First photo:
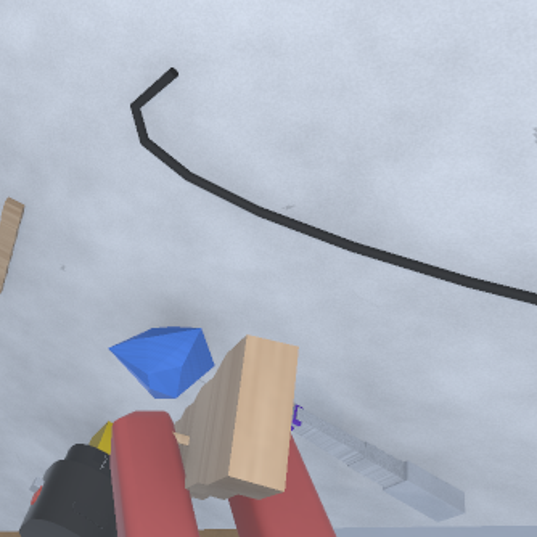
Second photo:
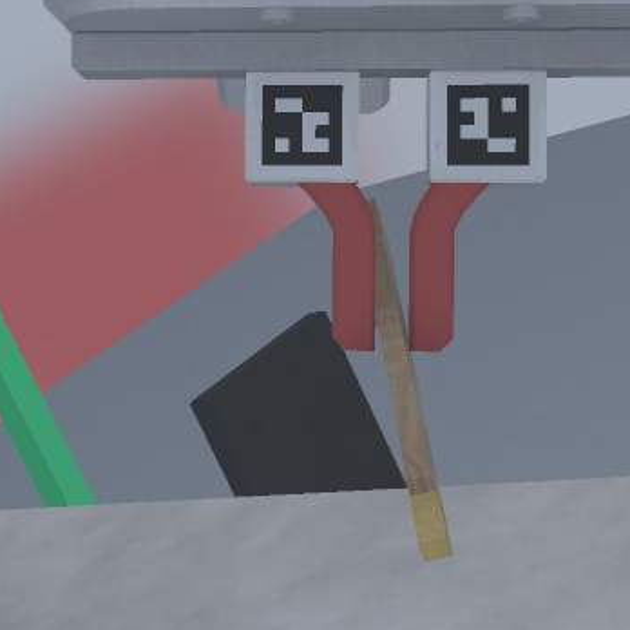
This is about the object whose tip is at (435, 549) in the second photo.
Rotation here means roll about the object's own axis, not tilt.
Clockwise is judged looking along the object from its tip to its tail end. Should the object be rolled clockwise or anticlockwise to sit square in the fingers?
clockwise

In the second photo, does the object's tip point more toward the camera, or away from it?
toward

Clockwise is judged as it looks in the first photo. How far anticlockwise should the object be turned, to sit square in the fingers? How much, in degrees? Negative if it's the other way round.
+15

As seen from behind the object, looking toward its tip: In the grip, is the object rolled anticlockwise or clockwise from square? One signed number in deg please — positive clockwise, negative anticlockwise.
+15

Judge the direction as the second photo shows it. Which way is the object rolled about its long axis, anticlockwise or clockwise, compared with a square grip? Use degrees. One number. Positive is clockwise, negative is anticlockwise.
-15
